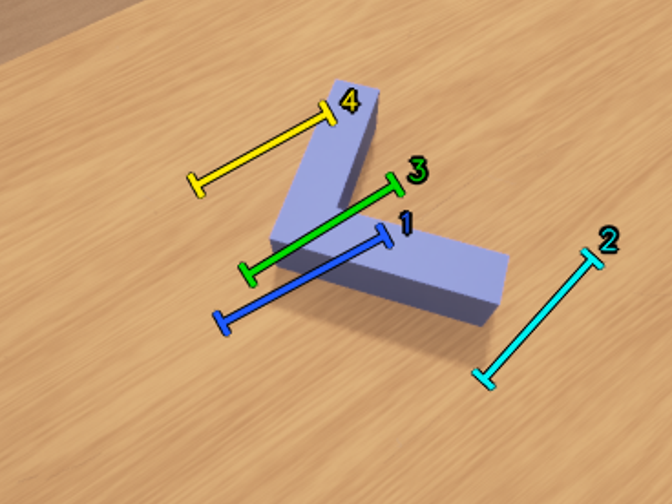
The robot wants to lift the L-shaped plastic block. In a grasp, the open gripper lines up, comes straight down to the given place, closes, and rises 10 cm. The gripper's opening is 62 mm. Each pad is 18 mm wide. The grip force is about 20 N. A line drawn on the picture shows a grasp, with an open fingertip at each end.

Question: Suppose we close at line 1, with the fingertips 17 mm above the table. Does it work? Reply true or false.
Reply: false
